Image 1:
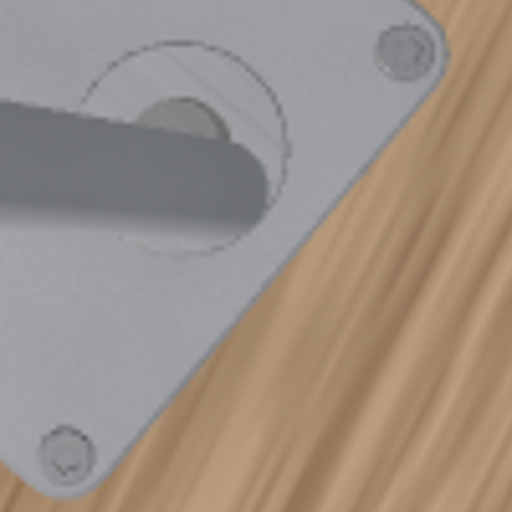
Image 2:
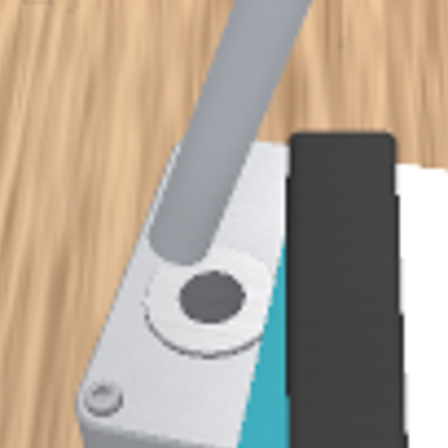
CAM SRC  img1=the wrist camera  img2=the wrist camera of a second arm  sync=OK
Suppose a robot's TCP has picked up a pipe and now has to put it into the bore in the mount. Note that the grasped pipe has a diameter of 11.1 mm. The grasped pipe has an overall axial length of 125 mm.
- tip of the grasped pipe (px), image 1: (219, 190)
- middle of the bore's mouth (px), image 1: (179, 149)
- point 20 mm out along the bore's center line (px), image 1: (190, 153)
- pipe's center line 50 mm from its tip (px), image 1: (66, 173)
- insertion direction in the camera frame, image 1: [0.08, -0.02, 1.00]
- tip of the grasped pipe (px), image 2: (178, 242)
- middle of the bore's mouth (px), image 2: (211, 297)
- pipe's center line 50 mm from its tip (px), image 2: (263, 24)
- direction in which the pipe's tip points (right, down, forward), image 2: [-0.32, 0.67, 0.67]
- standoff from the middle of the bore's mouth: 13.0 mm
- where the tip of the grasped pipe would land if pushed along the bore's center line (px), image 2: (184, 288)
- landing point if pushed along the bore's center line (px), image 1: (211, 186)
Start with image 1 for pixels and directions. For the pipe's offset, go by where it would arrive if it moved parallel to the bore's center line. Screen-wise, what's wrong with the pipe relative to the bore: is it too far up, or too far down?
It's too far down on the screen.
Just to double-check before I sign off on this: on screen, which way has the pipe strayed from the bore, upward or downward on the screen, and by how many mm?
Downward, 4.3 mm
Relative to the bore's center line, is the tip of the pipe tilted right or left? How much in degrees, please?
right, 20.3°
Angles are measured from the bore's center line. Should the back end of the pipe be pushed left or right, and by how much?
Right, 20.3°
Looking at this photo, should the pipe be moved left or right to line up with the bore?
It should be moved left.
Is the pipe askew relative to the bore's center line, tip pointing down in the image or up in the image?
down
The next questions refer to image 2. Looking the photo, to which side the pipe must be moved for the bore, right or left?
Right
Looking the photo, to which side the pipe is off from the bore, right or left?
Left
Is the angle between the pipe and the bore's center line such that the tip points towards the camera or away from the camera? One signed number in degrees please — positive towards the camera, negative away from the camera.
3.0
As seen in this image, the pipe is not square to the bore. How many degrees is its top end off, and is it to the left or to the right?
20.4 degrees, to the right
